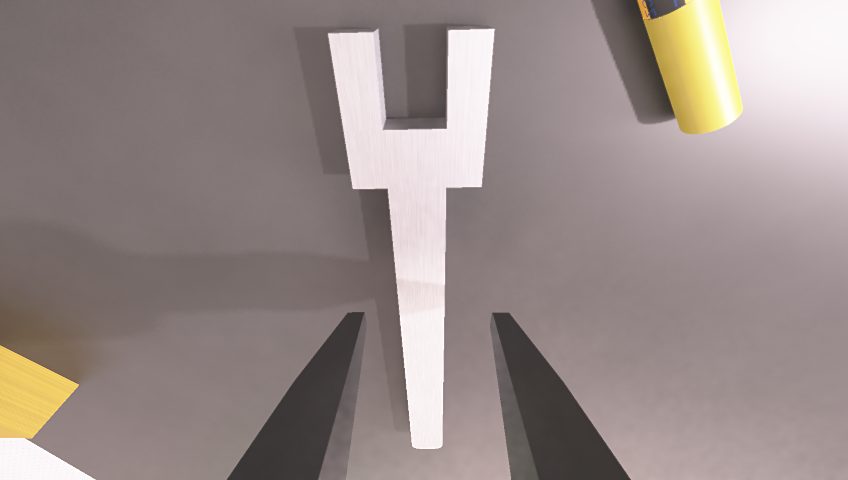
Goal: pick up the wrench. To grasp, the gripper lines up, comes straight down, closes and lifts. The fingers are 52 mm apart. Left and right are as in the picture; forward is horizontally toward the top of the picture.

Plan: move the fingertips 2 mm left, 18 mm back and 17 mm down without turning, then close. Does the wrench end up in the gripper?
Yes

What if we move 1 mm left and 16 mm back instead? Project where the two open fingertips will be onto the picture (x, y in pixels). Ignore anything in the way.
(366, 341) and (484, 342)

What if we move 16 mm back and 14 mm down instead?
(373, 318) and (482, 318)

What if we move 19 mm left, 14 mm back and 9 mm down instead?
(330, 322) and (443, 322)
